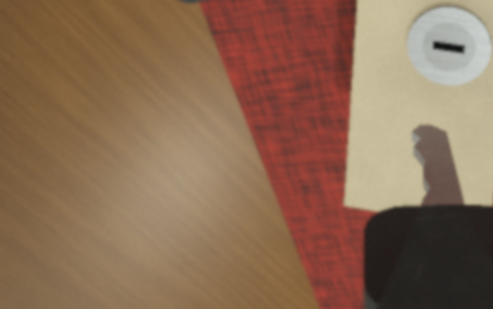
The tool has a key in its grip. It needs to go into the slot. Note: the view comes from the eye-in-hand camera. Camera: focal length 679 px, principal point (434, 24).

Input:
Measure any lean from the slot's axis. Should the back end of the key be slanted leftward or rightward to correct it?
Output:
It should be slanted leftward.
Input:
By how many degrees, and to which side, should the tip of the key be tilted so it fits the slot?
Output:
12° to the right
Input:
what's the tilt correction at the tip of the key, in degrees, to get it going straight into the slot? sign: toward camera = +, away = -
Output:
+7°
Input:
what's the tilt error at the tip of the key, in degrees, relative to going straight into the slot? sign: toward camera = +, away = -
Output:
-7°
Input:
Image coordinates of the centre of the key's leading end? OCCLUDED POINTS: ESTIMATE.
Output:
(425, 129)
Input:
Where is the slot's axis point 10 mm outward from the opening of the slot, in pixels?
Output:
(444, 62)
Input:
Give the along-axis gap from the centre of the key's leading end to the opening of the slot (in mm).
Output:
43 mm
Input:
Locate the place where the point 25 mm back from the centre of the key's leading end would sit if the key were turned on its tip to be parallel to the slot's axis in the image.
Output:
(404, 202)
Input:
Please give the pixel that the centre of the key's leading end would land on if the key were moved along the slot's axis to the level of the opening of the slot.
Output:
(449, 46)
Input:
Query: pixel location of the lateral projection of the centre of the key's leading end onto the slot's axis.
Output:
(424, 129)
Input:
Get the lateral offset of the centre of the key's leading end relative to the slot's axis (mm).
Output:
0 mm
